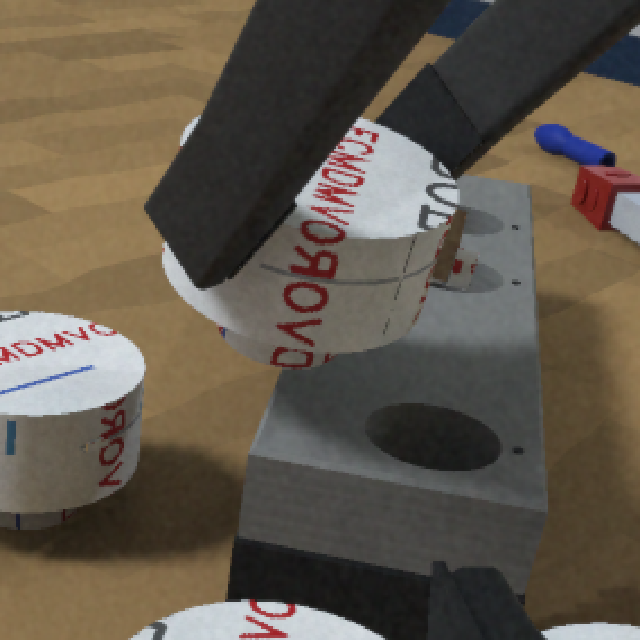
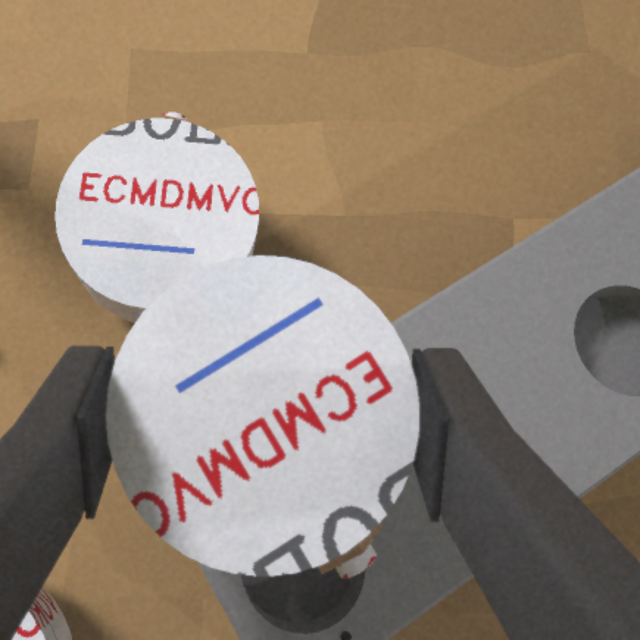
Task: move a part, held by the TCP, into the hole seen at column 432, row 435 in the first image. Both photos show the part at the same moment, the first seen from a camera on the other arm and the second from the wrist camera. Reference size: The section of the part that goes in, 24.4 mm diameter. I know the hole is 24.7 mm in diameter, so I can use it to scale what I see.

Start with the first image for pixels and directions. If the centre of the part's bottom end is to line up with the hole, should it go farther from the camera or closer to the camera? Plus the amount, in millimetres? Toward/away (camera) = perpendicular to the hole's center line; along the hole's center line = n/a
closer, 10.2 mm

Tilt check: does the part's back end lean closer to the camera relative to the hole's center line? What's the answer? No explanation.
yes

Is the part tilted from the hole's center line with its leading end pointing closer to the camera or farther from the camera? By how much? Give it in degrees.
farther, 9°

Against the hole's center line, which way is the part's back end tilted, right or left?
right

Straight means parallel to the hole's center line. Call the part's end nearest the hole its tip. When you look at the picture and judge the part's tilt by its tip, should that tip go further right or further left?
The tip should go further right.

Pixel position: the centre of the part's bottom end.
(278, 331)

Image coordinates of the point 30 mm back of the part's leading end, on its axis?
(315, 184)

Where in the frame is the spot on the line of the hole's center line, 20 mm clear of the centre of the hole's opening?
(455, 333)

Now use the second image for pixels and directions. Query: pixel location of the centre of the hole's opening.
(303, 563)

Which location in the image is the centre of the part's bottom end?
(262, 395)

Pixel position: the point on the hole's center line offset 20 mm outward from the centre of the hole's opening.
(316, 576)

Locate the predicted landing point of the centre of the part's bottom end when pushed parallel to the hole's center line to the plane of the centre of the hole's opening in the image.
(259, 401)

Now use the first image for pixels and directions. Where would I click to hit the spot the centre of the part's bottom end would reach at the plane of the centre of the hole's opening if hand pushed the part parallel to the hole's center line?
(271, 383)
